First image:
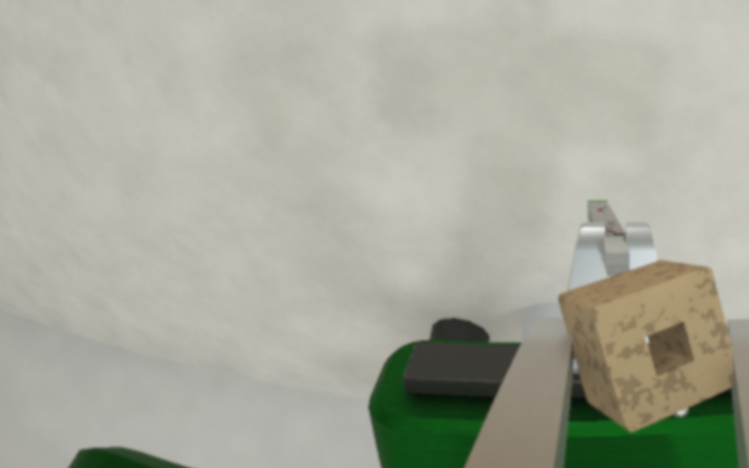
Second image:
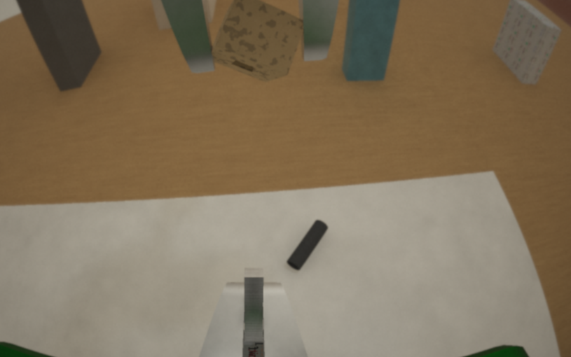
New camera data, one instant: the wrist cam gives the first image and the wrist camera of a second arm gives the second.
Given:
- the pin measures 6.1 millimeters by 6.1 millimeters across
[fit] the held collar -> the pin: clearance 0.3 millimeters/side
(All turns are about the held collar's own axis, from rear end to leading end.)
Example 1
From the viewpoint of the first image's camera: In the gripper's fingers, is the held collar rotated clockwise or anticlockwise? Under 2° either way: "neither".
Anticlockwise
